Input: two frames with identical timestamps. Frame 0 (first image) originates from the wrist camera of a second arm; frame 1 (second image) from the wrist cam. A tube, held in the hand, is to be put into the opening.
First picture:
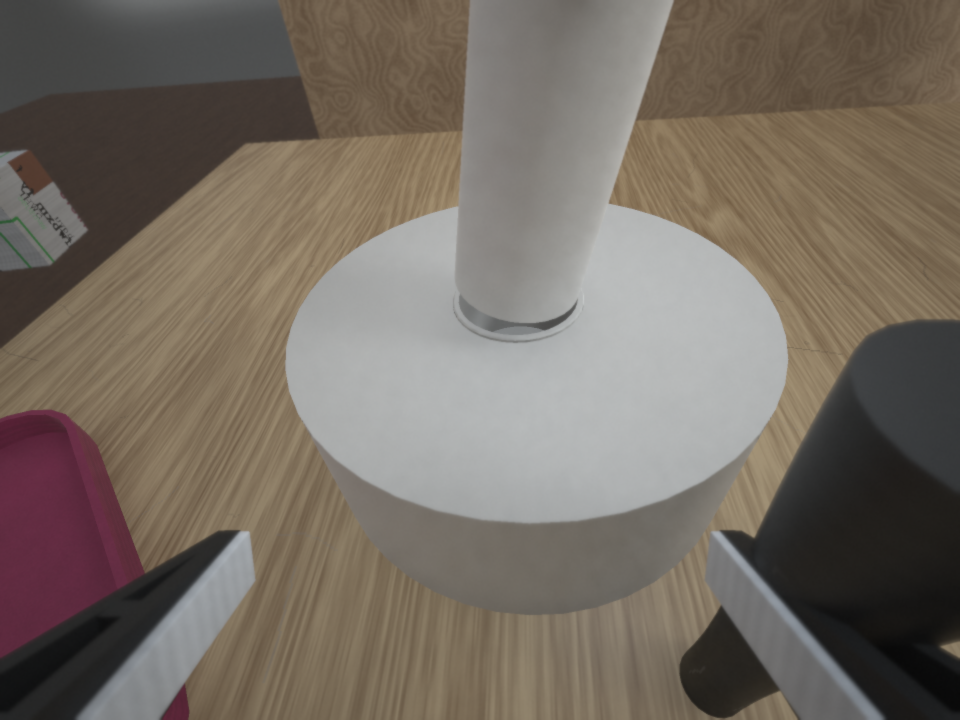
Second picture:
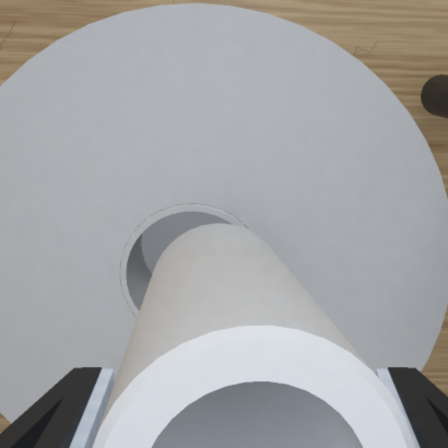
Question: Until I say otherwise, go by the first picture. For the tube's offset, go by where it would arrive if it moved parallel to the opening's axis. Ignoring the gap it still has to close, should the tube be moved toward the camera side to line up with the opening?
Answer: No

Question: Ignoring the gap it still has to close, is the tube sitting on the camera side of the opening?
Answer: Yes

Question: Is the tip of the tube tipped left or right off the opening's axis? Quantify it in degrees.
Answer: Left, 10°

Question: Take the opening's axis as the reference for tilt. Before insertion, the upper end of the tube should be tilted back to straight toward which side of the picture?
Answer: Left

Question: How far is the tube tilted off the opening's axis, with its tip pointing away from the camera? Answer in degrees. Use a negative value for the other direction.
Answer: 4

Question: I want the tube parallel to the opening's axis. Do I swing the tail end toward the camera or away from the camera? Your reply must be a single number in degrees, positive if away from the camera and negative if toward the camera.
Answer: 4

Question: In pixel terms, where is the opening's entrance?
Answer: [517, 296]

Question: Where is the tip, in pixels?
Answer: [517, 279]

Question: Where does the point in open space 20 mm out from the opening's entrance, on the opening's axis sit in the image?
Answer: [516, 234]

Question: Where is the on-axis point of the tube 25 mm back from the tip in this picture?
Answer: [533, 192]

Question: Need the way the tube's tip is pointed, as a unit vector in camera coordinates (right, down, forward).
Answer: [-0.09, 0.66, 0.74]

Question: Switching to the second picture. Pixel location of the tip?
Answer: [218, 291]

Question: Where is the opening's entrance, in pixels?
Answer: [192, 275]

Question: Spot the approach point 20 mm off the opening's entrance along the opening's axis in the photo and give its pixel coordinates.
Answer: [186, 307]

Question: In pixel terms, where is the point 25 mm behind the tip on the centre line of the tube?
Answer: [223, 320]

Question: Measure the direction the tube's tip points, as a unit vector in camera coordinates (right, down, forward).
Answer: [-0.09, 0.00, 1.00]

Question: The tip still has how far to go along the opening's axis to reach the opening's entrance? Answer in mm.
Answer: 10.7 mm

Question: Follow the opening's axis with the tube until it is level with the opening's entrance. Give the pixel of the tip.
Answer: [219, 275]

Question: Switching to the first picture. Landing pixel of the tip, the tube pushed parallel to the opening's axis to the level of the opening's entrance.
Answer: [517, 311]

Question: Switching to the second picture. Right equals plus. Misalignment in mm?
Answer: 7.1 mm
